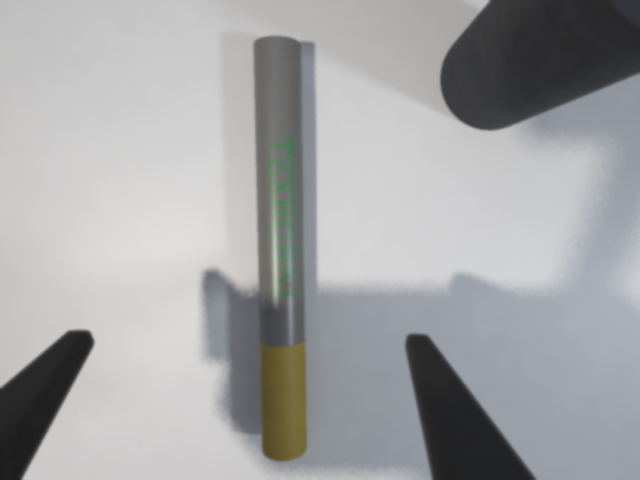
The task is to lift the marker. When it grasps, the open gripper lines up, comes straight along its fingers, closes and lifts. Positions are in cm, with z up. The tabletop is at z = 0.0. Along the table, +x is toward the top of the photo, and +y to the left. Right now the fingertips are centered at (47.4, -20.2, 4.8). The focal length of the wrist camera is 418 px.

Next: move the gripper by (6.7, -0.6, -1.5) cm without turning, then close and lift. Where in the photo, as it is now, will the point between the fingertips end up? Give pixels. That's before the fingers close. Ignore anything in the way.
(275, 83)

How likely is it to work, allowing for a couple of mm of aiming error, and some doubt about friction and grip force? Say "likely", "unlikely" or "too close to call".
unlikely

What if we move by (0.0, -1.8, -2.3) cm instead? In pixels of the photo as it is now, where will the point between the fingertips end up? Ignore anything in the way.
(321, 314)

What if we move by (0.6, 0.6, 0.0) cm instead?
(226, 316)
